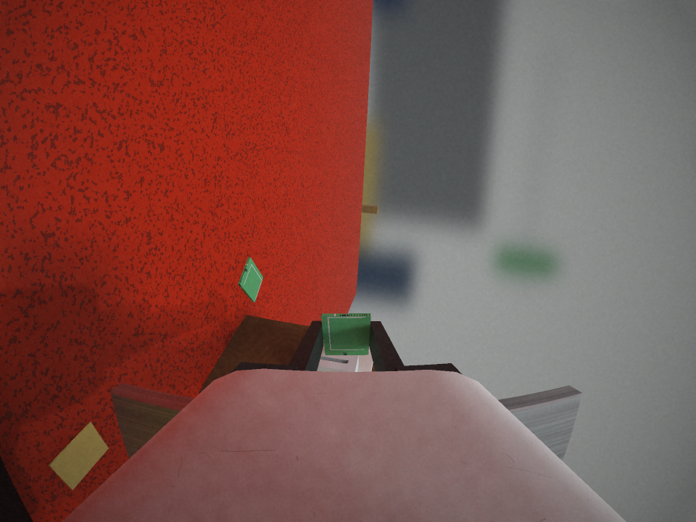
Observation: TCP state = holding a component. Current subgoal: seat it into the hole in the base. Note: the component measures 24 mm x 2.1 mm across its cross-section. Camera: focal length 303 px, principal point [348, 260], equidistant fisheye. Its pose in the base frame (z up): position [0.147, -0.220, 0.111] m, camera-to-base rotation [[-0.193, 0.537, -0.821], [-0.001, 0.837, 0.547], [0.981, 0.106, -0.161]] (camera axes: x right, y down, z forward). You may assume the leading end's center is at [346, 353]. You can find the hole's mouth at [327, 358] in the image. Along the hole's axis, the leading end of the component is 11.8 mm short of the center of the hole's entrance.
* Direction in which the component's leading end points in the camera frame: [0.01, 0.81, 0.59]
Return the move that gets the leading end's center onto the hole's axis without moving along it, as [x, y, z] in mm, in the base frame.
[-3.6, 0.0, -12.4]
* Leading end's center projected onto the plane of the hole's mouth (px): [346, 366]
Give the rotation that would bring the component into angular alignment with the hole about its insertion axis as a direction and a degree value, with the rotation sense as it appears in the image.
clockwise 11 deg
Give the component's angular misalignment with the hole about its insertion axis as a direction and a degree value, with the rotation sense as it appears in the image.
anticlockwise 11 deg
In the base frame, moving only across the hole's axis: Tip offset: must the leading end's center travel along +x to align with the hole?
No
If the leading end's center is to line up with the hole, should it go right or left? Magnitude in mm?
Left, 11.1 mm
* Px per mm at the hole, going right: 1.7
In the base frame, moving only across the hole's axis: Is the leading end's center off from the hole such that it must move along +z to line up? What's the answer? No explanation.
No
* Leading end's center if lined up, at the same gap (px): [326, 345]
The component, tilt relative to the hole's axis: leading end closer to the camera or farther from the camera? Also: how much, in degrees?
Farther, 3°
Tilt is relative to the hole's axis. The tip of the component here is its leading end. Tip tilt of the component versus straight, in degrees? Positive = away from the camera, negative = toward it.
+3°
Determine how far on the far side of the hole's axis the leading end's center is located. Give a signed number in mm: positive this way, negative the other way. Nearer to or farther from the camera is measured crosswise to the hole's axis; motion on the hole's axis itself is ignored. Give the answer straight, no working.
-6.6
